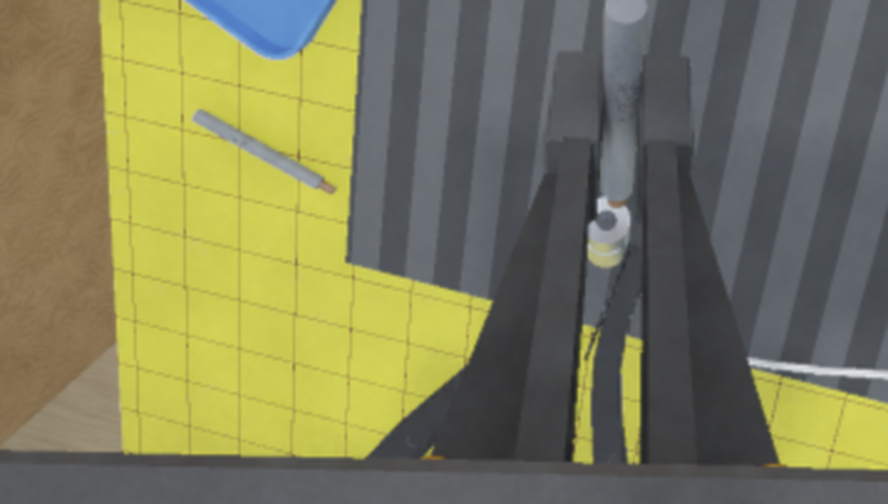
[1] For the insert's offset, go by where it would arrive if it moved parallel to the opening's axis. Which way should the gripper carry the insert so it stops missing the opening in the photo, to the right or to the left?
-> It should carry it to the left.
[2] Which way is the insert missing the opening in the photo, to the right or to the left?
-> It's missing it to the right.
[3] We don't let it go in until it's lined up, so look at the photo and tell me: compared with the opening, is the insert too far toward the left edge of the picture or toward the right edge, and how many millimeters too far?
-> Toward the right edge, 2.2 mm
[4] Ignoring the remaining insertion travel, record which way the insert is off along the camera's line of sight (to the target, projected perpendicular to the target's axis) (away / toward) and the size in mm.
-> Away, 1.6 mm
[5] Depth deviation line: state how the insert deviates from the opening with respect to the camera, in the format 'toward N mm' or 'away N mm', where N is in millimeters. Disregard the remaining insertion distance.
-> away 1.6 mm
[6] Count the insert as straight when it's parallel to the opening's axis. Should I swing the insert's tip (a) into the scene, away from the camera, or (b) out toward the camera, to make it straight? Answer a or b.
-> a
